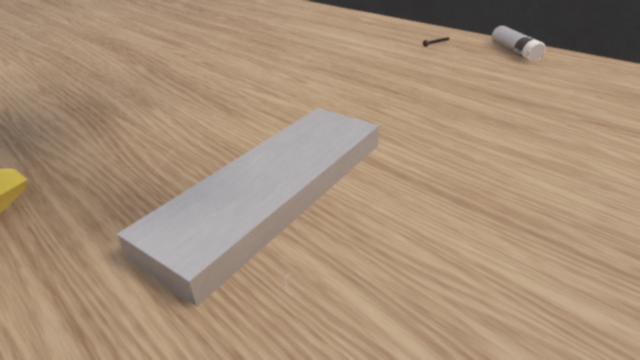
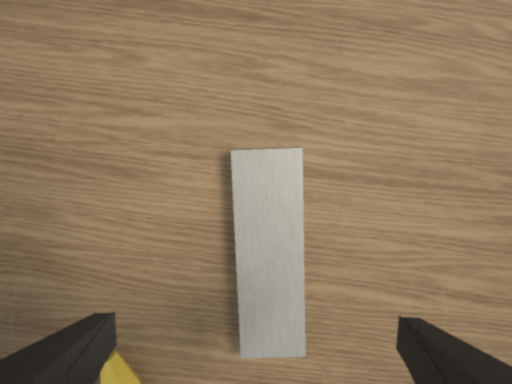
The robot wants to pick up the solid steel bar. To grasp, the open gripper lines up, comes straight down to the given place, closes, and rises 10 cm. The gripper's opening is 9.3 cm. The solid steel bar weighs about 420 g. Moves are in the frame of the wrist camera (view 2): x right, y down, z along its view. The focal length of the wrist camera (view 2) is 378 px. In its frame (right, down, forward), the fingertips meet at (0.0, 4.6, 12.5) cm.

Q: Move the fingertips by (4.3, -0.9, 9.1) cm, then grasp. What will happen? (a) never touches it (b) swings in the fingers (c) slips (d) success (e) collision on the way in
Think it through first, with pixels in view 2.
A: Open fingertips: (250, 255) and (412, 257)
Their height above the table: 0.4 cm
Way in: a finger hits the solid steel bar at (249, 249).
Answer: e

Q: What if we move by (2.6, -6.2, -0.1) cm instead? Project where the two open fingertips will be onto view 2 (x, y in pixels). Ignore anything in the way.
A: (193, 141) and (477, 144)

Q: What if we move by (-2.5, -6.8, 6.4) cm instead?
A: (114, 145) and (299, 148)

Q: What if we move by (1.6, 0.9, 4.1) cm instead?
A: (187, 313) and (398, 316)

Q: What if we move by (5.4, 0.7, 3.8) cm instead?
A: (273, 313) and (489, 316)

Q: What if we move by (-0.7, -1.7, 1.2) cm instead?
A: (109, 268) and (366, 271)

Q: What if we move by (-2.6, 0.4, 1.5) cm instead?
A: (62, 323) and (312, 326)

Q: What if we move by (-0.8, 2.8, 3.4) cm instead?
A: (127, 364) and (348, 367)
